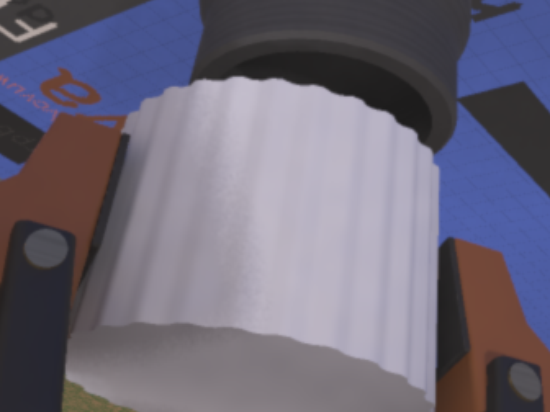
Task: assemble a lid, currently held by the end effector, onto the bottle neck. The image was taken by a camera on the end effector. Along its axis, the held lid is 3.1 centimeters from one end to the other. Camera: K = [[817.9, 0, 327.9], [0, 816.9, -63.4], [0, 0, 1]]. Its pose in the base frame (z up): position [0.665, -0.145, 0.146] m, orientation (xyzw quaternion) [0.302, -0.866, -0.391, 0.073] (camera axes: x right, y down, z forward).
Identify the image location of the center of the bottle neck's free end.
(320, 116)
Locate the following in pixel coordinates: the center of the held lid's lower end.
(279, 167)
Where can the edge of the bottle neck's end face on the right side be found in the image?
(448, 136)
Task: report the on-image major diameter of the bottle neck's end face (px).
260
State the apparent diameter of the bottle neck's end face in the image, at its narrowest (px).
137
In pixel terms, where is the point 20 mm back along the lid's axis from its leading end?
(257, 300)
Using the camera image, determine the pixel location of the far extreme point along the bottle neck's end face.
(309, 176)
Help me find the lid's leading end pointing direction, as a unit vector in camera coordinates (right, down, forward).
[0.11, -0.72, 0.68]
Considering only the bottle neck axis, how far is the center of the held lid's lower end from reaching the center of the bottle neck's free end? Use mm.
7.9 mm
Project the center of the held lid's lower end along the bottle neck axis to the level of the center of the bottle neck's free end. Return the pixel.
(286, 122)
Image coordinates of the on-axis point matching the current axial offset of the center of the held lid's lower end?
(314, 162)
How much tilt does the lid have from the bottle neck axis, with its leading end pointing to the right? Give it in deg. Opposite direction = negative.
0
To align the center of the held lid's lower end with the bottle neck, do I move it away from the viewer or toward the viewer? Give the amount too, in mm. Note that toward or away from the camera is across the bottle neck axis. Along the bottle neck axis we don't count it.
3.4 mm toward
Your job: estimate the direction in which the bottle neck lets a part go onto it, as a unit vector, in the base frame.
[0.00, 0.00, -1.00]
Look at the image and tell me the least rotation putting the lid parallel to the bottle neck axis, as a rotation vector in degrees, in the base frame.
[0, 0, 0]
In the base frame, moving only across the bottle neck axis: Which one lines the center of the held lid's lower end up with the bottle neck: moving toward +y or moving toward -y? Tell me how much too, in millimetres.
5.6 mm -y
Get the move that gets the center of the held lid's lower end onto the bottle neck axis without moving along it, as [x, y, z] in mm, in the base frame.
[-2.8, -5.6, 0.0]
